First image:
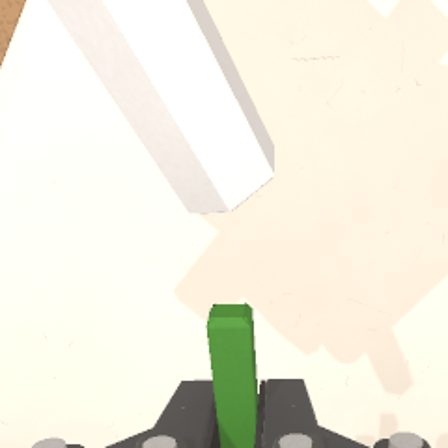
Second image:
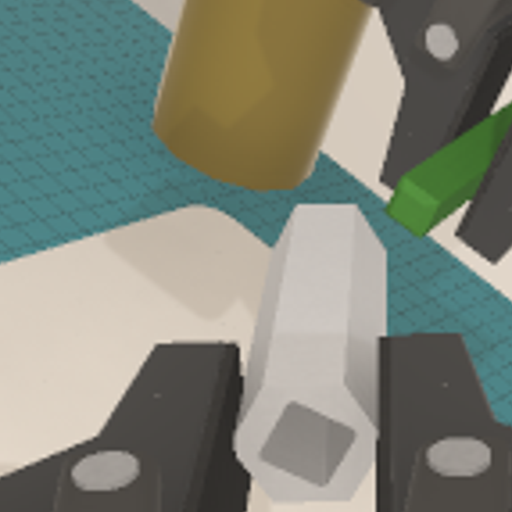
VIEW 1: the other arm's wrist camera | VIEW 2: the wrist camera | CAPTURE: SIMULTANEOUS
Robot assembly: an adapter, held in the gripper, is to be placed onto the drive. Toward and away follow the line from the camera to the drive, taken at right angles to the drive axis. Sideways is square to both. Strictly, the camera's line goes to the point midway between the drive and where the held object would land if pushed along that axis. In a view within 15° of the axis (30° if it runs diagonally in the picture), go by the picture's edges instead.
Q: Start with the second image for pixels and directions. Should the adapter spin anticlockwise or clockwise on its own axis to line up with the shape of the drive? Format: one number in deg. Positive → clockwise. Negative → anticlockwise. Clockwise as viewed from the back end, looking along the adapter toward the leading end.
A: -2.2

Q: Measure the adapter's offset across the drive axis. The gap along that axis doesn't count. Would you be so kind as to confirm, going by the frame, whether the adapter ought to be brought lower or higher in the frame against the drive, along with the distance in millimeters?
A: Lower, 2 mm

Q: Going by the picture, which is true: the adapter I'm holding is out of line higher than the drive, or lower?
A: higher

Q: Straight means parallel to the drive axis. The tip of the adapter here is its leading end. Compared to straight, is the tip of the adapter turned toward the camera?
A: No

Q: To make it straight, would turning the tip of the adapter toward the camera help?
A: Yes

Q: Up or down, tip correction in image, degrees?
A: Down 15.9°

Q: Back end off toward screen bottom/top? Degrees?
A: Toward screen bottom, 15.9°
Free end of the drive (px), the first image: [229, 310]
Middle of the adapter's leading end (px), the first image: [232, 181]
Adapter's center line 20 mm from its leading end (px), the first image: [137, 14]
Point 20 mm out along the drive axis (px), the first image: [216, 161]
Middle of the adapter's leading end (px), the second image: [328, 250]
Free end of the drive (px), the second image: [407, 210]
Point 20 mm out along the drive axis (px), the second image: [331, 266]
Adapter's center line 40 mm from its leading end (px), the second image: [311, 411]
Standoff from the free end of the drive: 18 mm
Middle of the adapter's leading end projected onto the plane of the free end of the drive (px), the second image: [396, 202]
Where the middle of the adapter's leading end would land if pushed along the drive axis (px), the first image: [242, 310]

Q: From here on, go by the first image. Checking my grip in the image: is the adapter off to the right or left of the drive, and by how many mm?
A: Right, 2 mm

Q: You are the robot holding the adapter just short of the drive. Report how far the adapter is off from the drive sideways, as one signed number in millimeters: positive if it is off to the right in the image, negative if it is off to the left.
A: +2 mm
